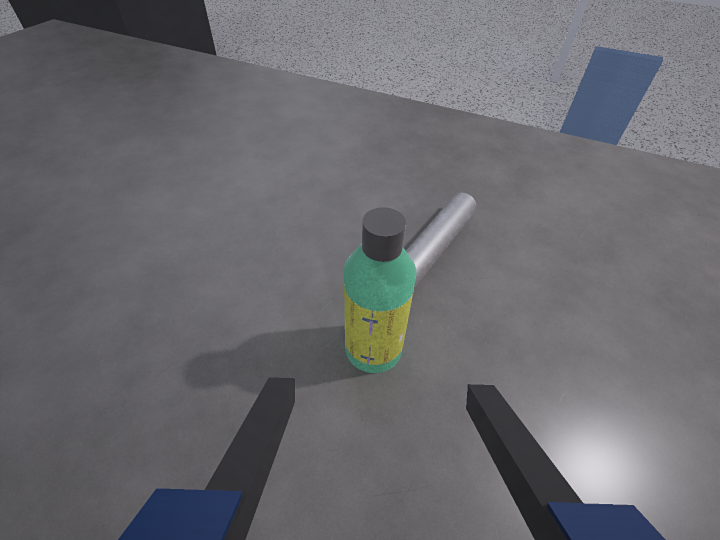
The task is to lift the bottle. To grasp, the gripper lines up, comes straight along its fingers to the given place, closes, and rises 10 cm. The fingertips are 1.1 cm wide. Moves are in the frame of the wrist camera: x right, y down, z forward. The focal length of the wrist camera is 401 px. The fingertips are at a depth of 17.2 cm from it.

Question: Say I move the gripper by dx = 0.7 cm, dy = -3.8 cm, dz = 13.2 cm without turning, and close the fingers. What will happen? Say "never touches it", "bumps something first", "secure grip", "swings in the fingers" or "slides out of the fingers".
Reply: secure grip

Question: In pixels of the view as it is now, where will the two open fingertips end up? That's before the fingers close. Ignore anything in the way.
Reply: [332, 287] and [428, 290]

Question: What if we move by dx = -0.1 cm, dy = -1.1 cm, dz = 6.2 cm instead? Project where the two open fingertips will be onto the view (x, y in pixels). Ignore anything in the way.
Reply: [311, 337] and [436, 342]

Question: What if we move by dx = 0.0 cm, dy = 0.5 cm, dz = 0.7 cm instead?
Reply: [297, 396] and [461, 402]

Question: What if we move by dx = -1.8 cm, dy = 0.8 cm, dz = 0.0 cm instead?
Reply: [254, 407] and [424, 413]

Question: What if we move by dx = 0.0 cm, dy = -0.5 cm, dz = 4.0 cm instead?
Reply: [307, 356] and [446, 361]
